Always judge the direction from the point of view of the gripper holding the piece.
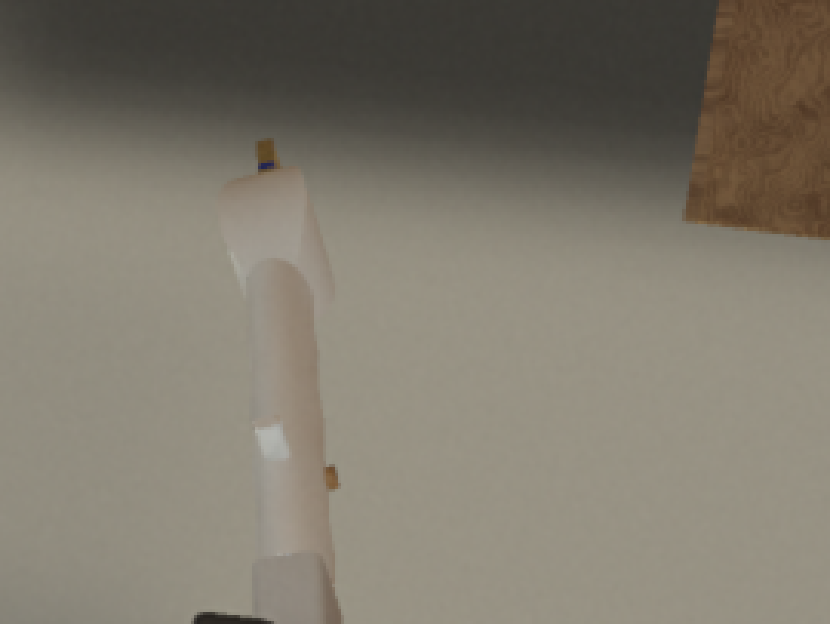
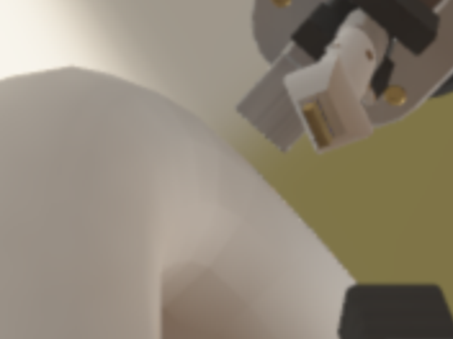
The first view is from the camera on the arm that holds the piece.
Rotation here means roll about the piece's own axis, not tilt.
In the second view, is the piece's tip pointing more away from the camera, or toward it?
Toward

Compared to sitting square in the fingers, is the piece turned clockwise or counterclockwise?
Counterclockwise
